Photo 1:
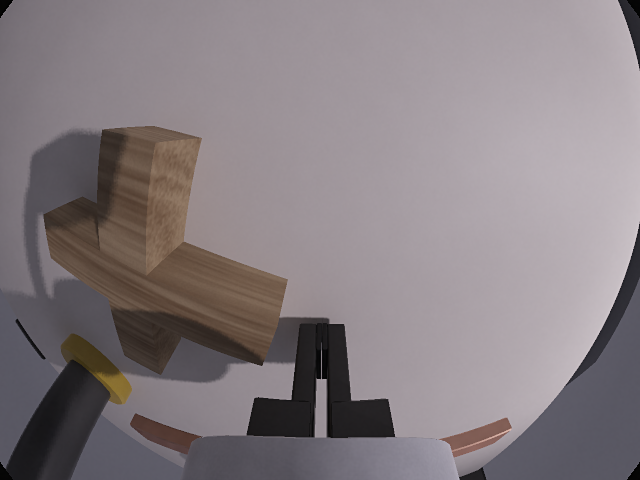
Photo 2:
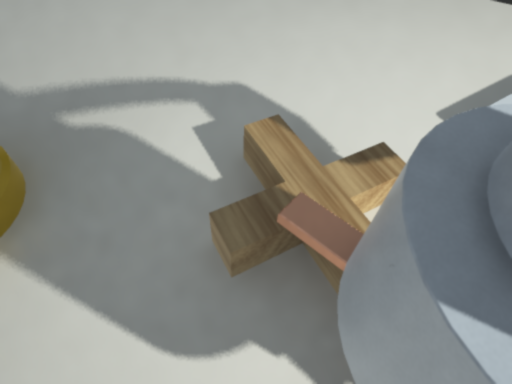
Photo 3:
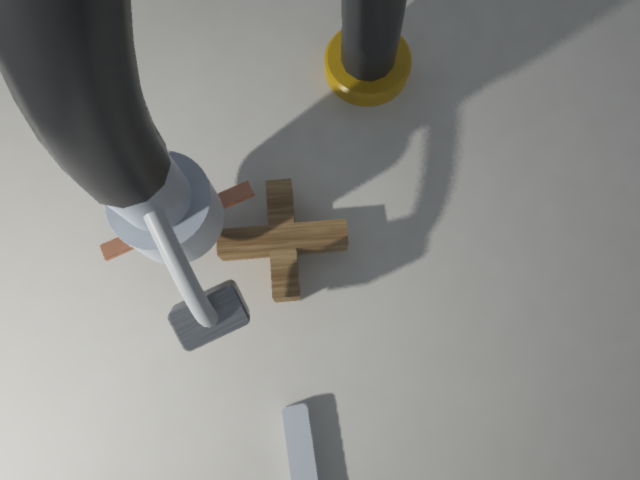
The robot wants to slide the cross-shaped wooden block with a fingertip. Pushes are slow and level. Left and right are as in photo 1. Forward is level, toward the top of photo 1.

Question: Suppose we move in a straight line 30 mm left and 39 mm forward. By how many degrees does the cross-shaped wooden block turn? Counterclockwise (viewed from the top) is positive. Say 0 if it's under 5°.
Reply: 20
